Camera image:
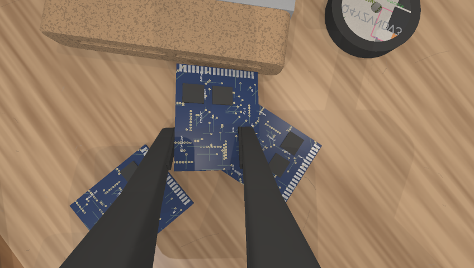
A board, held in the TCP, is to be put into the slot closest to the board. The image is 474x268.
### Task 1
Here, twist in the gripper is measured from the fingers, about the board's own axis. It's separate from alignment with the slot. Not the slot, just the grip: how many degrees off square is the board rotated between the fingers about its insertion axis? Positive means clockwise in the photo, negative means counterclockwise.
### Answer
14°
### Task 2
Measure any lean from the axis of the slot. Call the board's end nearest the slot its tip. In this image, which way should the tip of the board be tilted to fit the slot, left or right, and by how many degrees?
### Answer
Right, 8 degrees
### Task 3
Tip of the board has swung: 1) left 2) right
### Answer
1
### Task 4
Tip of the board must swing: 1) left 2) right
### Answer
2
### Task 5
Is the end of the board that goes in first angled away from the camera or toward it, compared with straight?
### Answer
away
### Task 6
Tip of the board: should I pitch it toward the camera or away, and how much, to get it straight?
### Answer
Toward, 6°
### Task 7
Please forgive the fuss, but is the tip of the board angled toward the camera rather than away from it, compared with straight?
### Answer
No
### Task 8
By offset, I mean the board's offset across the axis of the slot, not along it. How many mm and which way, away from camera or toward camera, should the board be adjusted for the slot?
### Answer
2.1 mm toward the camera.
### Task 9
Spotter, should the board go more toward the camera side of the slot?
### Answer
Yes
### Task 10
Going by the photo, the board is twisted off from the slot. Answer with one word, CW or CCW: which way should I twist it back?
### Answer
CCW
